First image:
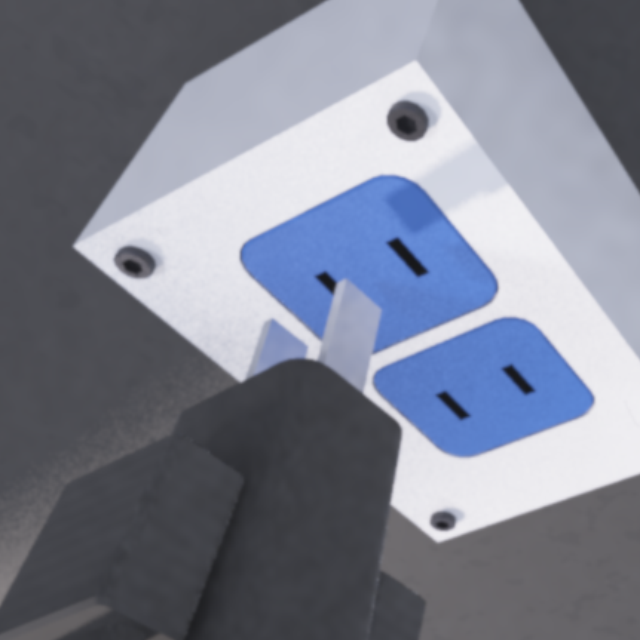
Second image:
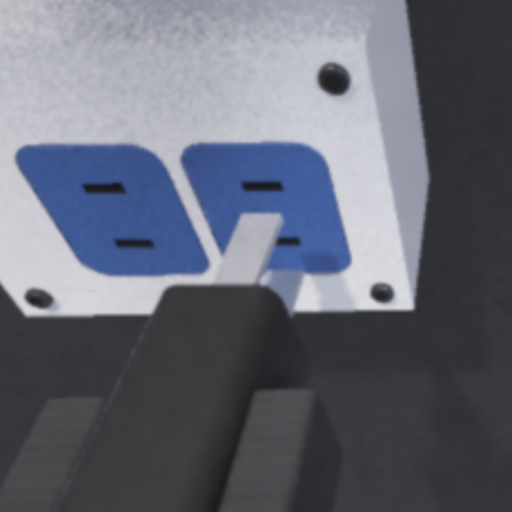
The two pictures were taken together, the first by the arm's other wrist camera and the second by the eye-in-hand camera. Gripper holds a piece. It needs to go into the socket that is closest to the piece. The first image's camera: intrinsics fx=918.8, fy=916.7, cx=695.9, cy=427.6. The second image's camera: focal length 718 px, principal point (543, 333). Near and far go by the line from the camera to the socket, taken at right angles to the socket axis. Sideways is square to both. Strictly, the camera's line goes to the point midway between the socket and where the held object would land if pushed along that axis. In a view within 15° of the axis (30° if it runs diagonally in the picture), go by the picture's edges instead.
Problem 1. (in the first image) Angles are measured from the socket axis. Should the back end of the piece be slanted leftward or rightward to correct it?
It should be slanted leftward.

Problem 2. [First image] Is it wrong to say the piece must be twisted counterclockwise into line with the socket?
Yes

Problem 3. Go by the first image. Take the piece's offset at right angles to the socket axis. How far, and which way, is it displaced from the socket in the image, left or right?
4.2 mm left
